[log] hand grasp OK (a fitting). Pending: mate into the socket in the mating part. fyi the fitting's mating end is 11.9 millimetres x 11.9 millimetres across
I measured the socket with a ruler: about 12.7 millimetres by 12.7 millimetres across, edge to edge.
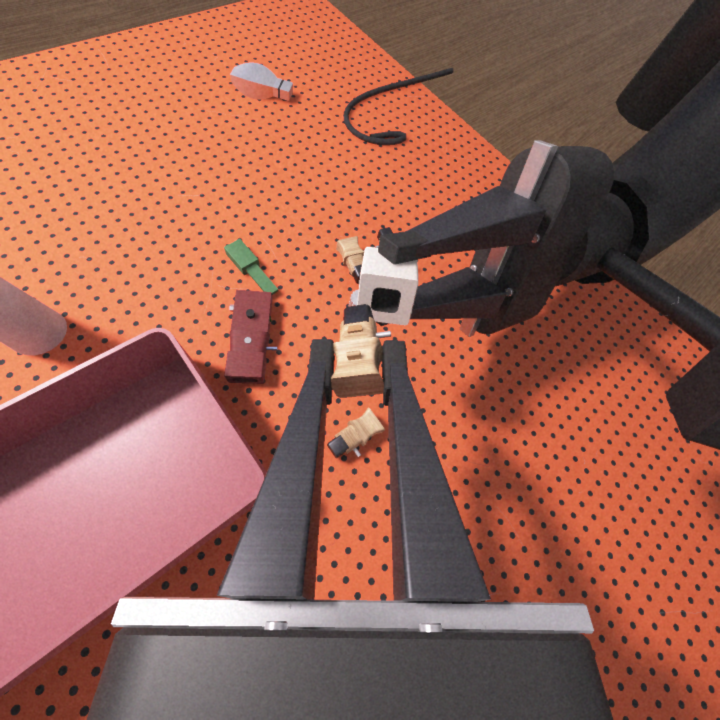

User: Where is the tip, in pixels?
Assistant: (359, 314)
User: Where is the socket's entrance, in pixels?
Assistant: (385, 300)
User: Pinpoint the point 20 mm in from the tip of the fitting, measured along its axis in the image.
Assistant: (358, 350)
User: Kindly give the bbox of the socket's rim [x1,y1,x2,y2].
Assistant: [370, 286, 402, 314]
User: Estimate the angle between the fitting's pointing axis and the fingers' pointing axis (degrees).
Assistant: 0
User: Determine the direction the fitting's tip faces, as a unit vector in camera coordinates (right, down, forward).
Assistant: [0.01, -0.80, 0.60]
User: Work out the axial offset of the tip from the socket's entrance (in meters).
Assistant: 0.0087
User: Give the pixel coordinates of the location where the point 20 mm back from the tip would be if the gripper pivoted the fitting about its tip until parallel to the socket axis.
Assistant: (354, 344)
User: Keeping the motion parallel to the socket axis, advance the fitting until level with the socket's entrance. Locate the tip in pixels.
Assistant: (360, 303)
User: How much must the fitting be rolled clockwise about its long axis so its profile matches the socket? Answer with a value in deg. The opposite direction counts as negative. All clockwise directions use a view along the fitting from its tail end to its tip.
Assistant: +18
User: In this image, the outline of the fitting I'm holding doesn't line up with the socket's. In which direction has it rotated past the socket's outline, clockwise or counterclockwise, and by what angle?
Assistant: Counterclockwise, 18°.
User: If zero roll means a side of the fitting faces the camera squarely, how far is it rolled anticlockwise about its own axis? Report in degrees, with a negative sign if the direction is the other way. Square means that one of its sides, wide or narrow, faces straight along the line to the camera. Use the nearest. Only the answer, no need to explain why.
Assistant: +13
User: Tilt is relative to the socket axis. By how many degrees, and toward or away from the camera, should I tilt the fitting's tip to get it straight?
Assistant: 9 degrees, away from the camera.
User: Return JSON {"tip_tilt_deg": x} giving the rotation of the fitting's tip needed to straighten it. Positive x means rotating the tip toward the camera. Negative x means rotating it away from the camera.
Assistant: {"tip_tilt_deg": -9}
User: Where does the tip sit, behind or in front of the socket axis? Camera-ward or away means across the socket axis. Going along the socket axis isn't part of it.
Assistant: behind
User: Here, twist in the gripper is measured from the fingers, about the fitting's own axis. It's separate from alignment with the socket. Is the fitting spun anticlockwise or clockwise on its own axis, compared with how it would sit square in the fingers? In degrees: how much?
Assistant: 13° anticlockwise
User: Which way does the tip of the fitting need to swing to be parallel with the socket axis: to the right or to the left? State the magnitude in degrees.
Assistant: 5° right
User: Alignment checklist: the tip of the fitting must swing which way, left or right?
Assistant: right
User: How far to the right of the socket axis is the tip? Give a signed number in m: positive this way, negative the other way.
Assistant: -0.0110
